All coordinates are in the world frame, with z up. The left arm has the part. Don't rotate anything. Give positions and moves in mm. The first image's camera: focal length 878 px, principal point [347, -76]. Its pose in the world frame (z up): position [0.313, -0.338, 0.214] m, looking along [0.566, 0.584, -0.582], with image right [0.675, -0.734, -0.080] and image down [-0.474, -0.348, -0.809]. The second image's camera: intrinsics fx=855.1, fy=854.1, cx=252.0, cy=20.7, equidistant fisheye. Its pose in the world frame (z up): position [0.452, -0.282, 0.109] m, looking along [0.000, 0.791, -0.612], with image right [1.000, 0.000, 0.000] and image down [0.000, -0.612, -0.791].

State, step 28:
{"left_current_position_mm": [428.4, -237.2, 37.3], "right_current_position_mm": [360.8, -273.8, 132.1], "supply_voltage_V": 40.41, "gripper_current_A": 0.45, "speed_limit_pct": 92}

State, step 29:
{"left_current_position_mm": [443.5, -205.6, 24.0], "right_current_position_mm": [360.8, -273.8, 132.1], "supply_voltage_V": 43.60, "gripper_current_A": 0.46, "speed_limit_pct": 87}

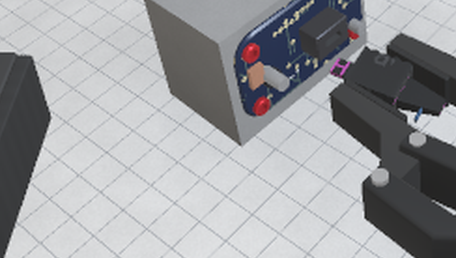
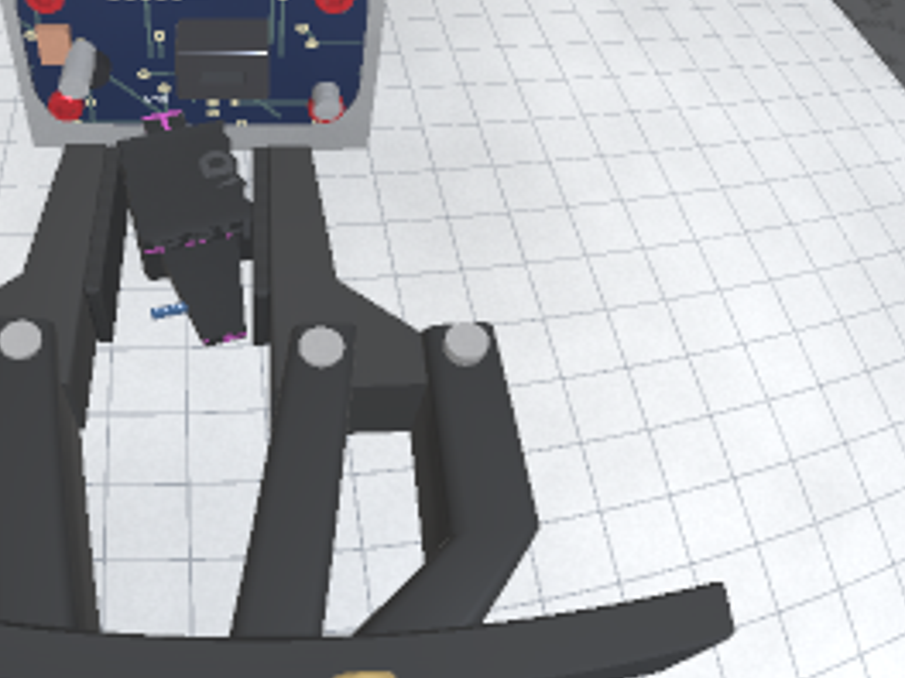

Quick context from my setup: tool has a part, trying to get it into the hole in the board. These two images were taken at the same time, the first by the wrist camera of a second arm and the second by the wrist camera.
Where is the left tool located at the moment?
[443.5, -205.6, 24.0]

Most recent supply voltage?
43.60 V
